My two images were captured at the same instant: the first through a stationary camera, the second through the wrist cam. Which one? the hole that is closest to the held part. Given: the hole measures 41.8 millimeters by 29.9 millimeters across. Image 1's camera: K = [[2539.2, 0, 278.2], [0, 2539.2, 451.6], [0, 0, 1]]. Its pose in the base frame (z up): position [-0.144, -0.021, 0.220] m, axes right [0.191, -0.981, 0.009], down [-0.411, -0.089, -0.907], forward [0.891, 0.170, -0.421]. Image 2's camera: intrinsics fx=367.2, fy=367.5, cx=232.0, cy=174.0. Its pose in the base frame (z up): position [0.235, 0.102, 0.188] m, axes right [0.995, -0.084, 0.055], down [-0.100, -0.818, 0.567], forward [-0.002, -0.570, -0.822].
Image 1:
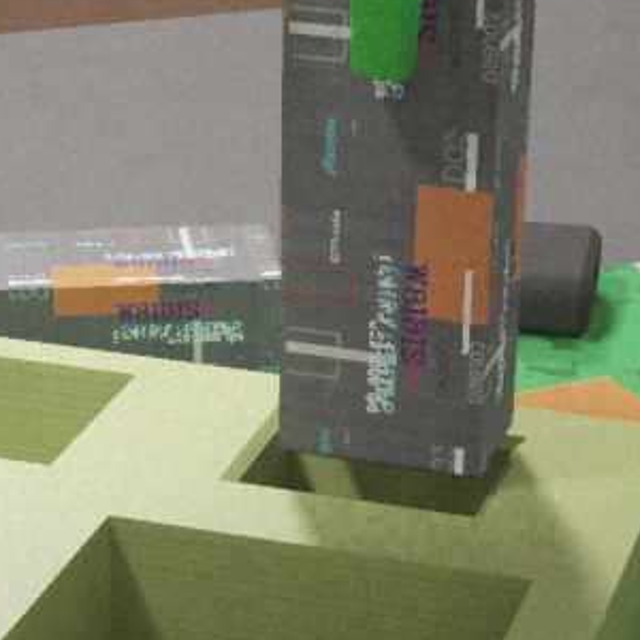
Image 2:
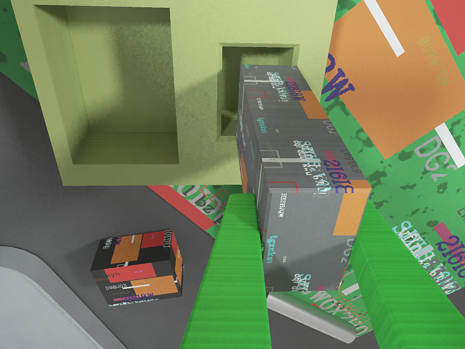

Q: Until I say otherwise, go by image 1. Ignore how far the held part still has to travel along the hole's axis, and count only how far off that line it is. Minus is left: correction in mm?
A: -4 mm
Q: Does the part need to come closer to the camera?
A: Yes.
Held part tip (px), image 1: (397, 438)
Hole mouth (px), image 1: (375, 458)
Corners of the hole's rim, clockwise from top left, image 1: (286, 408), (513, 440), (473, 511), (232, 476)
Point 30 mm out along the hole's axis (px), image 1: (380, 295)
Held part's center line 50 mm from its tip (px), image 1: (405, 162)
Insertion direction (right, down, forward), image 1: [-0.01, 0.91, 0.42]
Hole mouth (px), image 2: (255, 96)
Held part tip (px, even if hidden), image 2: (264, 104)
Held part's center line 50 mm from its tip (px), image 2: (283, 166)
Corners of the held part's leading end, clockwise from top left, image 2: (242, 65), (294, 67), (284, 138), (237, 137)
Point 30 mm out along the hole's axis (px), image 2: (264, 127)
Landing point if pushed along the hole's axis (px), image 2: (263, 102)
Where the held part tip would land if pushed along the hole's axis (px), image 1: (396, 451)
